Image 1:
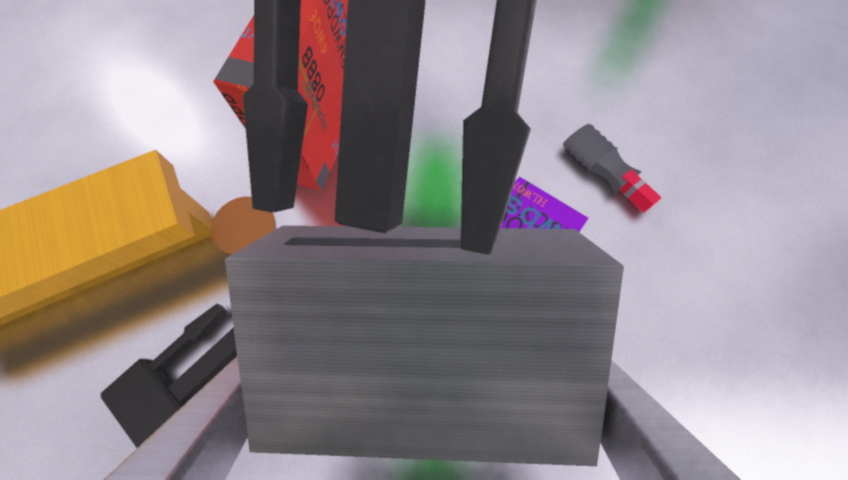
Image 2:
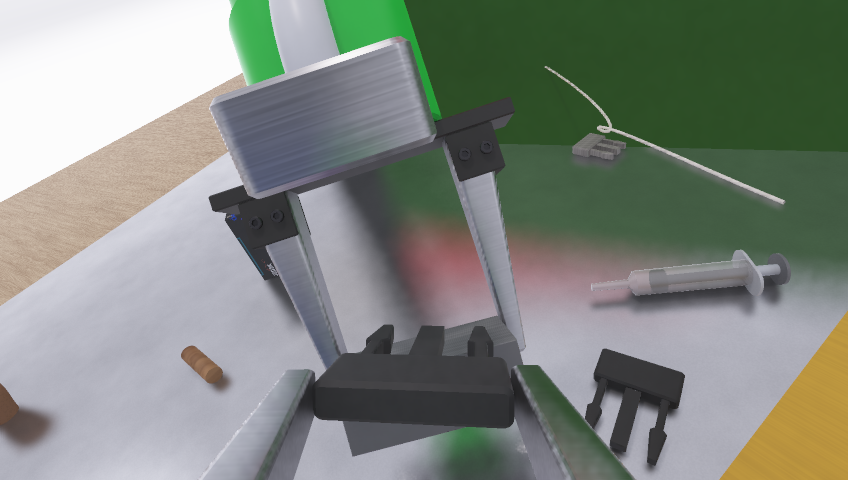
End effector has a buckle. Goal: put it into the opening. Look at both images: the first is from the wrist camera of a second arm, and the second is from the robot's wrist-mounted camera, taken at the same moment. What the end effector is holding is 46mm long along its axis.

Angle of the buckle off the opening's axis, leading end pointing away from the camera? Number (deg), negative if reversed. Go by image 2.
-1
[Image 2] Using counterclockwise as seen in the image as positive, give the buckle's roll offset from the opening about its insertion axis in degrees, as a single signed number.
-14
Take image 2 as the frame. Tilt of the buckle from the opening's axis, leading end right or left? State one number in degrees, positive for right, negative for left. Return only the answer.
6
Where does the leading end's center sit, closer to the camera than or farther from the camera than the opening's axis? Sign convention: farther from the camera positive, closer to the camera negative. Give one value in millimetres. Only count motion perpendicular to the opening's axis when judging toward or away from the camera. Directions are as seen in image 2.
-20
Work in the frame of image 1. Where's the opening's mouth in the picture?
(384, 242)
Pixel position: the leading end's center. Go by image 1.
(368, 226)
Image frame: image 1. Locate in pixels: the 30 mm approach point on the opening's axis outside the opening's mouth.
(379, 52)
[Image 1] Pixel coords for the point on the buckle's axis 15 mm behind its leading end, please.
(380, 93)
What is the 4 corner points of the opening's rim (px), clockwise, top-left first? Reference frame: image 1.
(281, 245), (293, 237), (482, 239), (484, 248)
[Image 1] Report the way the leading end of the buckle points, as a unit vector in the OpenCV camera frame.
[-0.12, 0.96, 0.26]
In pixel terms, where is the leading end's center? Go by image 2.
(433, 333)
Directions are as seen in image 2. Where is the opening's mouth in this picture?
(454, 390)
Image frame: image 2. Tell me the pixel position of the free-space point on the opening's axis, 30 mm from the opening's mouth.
(462, 439)
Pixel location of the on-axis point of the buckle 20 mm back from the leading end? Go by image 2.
(425, 356)
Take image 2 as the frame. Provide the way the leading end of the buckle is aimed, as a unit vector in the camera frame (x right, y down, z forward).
[0.12, -0.07, 0.99]
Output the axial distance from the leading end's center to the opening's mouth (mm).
8
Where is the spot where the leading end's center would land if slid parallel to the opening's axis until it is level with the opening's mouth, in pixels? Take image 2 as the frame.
(432, 327)
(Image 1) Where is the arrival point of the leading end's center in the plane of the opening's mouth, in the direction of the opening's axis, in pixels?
(370, 285)
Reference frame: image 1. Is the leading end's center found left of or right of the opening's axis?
left
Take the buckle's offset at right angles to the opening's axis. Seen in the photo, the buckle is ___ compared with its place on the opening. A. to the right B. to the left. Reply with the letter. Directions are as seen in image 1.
B
